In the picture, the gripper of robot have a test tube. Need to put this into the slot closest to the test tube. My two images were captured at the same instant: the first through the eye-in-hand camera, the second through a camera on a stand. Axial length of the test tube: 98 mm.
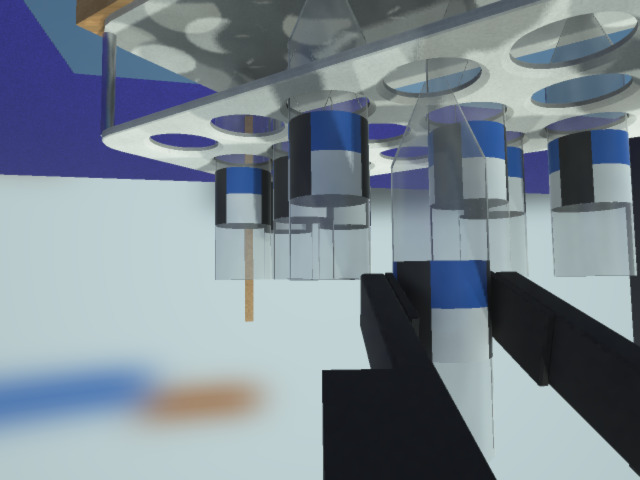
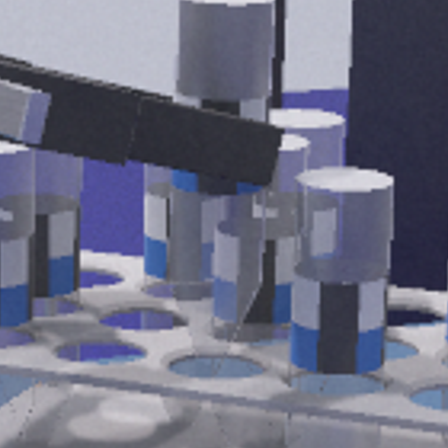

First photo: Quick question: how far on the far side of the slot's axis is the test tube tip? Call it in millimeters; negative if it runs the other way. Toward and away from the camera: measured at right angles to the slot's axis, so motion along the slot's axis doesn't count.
-0.8

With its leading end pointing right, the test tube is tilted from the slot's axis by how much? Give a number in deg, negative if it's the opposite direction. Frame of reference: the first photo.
0

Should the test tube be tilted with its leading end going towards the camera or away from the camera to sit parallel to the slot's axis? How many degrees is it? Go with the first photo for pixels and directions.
1° away

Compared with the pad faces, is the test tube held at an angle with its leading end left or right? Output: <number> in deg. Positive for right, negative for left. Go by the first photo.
0

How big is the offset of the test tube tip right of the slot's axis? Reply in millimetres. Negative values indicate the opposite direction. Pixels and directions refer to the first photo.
1.1

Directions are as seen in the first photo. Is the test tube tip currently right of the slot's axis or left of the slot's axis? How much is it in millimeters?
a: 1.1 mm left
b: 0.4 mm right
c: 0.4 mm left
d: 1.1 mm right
d
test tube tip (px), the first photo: (435, 83)
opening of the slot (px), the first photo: (431, 84)
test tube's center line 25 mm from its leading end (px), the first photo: (437, 173)
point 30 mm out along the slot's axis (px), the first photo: (434, 191)
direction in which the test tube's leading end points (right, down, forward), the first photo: [-0.01, -1.00, 0.05]
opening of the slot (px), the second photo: (216, 362)
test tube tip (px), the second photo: (211, 361)
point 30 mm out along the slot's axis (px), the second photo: (219, 254)
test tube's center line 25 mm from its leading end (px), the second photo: (214, 271)
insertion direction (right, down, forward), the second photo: [-0.01, 0.93, 0.36]
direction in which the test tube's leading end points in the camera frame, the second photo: [-0.03, 0.94, 0.35]
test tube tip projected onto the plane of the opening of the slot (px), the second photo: (211, 362)
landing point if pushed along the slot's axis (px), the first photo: (435, 82)
